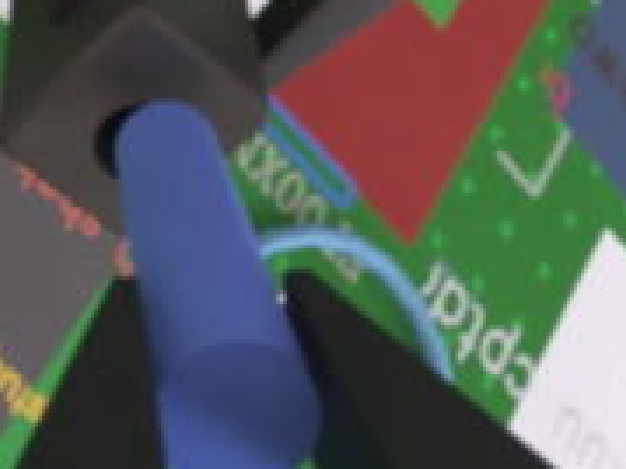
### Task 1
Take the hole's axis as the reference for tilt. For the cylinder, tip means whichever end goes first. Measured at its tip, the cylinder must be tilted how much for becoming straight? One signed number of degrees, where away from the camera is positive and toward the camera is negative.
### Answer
-18°
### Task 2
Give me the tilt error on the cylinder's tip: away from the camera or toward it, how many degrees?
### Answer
Away from the camera, 18°
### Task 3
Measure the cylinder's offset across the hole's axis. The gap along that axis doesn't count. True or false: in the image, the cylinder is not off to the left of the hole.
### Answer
True
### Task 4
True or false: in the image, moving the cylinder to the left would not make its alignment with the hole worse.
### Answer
True
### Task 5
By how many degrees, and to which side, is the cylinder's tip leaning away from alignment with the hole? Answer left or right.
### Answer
3 degrees, left
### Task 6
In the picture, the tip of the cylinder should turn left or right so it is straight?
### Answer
right
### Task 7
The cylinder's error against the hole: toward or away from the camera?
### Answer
Toward
